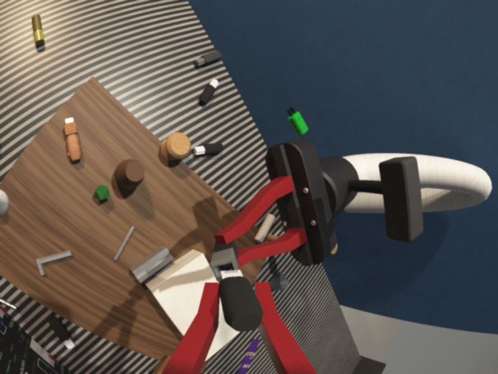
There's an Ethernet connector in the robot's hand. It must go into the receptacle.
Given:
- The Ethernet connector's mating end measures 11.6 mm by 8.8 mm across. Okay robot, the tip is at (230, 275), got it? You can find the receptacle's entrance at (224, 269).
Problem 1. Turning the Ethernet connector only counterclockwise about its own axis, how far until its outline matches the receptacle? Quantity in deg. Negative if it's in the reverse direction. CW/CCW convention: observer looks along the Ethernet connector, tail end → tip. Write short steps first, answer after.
Across its tip, its midline runs from (220, 276) to (240, 274)
Matched to the receptacle, that would run from (221, 278) to (239, 272)
So it's rolled about 16° clockwise
=> 16
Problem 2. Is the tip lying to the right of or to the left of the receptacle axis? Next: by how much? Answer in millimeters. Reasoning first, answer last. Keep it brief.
Tip at (230, 275), receptacle at (224, 269)
Gap along the axis ≈ 11.5 mm
Pushed straight in, it lands at (230, 267)
Its miss has a component of 6.3 px right
Scale that way ≈ 1.57 px/mm
Offset = 6.3 / 1.57 = 4.0 mm
=> right, 4.0 mm
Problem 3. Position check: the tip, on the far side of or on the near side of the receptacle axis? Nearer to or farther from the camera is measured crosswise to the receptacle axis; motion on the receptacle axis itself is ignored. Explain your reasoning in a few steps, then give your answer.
Tip at (230, 275), receptacle at (224, 269)
Gap along the axis ≈ 11.5 mm
Pushed straight in, it lands at (230, 267)
Its miss has a component of 2.5 px to the near side
Scale that way ≈ 1.4 px/mm
Offset = 2.5 / 1.4 = 1.8 mm
=> near side
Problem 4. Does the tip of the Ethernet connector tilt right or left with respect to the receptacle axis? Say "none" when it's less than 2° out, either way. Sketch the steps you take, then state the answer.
Tip at (230, 275)
30 mm back along its center line: (238, 300)
If it were straight, that would be at (229, 302)
The difference has a component of 8.9 px right
At about 2.07 px/mm, that's 8.9 / 2.07 = 4.3 mm
Its tail end leans asin(4.3 / 30) = 8° that way, so its tip points left
=> left
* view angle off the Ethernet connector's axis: 25°
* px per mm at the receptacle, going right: 1.6
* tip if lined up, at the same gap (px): (223, 277)
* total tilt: 9°
